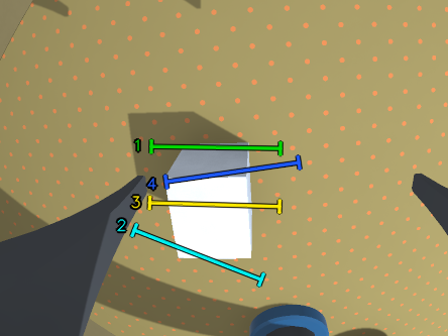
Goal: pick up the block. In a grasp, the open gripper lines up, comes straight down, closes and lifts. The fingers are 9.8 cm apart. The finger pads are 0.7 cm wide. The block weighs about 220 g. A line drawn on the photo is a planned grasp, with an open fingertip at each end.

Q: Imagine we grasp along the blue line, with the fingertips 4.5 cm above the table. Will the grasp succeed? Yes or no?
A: Yes
